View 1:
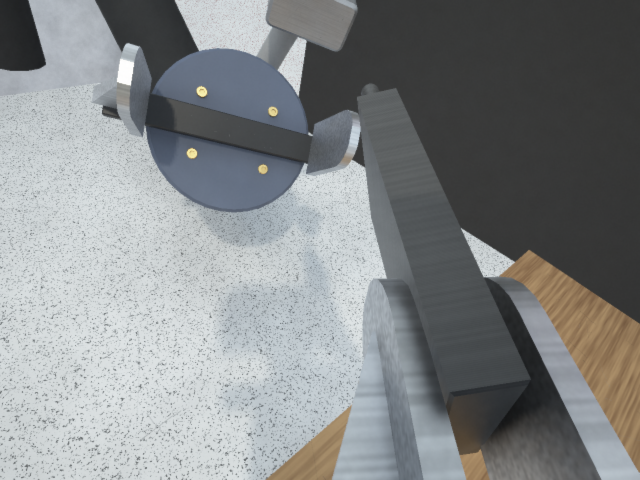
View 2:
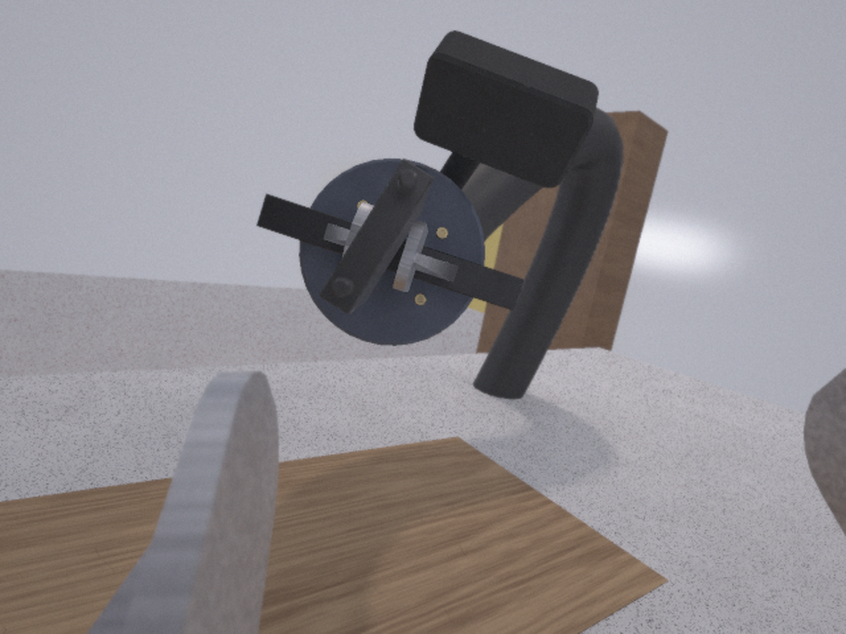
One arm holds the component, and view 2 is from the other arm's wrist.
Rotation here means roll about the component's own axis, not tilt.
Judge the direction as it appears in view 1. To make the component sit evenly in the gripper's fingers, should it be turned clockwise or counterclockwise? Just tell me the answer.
Clockwise
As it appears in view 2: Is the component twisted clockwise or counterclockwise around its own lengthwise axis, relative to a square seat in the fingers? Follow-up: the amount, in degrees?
Clockwise, 14°
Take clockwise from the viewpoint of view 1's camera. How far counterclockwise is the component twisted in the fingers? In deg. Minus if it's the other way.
14
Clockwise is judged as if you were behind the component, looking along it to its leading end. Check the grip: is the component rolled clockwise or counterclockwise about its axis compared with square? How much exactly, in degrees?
Counterclockwise, 14°
